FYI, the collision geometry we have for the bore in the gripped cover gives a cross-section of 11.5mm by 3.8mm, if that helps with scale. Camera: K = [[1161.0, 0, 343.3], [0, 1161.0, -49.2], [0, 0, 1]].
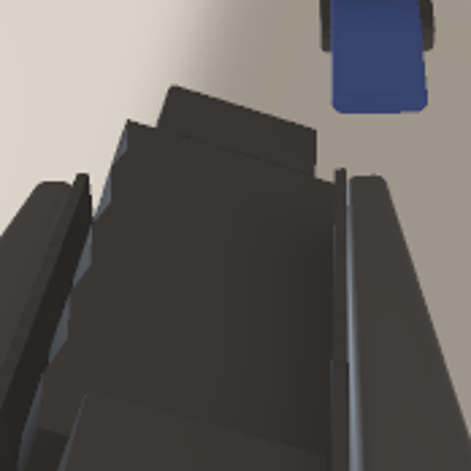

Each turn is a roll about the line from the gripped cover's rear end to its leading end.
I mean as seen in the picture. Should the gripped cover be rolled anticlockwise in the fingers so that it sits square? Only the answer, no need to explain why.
Yes
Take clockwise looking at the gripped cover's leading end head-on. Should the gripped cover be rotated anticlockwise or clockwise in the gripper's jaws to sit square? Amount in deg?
Clockwise, 21°
